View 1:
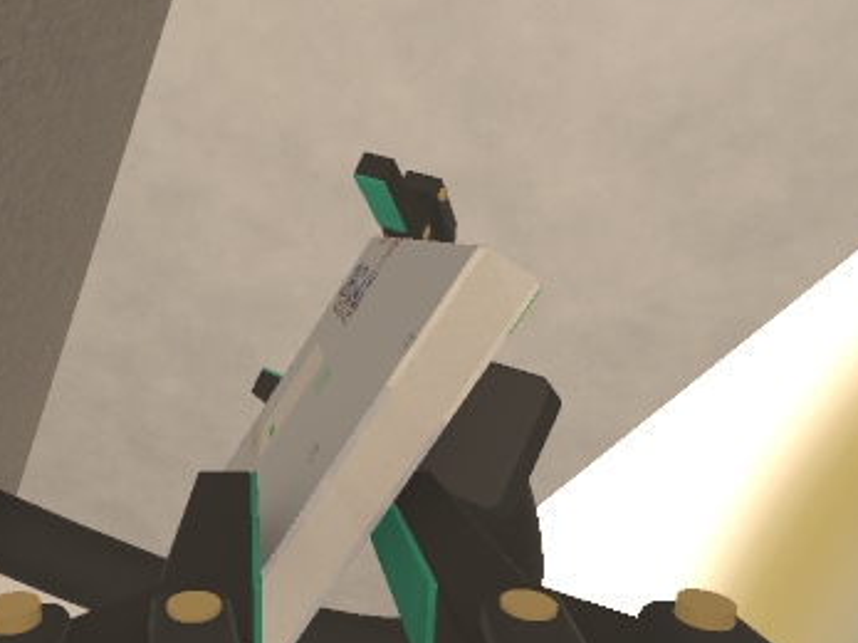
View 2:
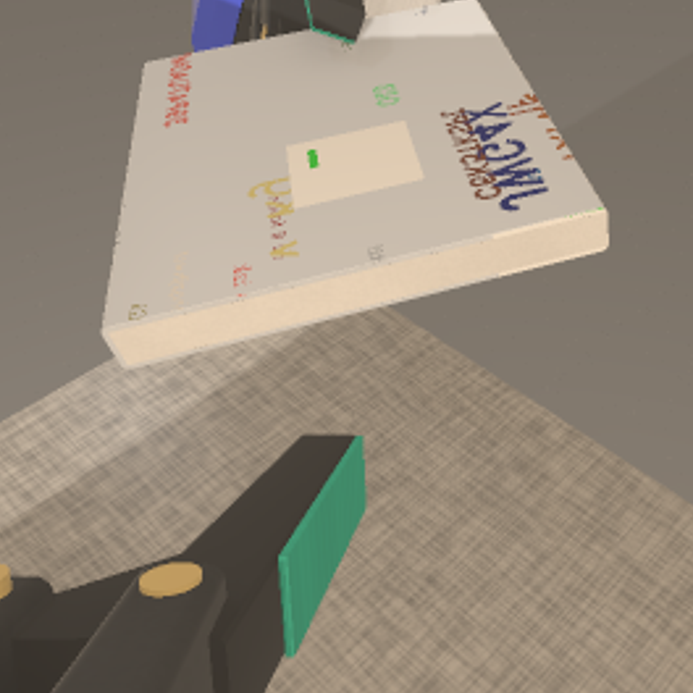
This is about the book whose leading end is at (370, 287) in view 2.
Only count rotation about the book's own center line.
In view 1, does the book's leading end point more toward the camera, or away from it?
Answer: Away

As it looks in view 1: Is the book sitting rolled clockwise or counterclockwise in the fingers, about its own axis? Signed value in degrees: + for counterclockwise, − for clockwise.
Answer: -31

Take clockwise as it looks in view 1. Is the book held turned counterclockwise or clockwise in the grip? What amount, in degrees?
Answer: Clockwise, 31 degrees
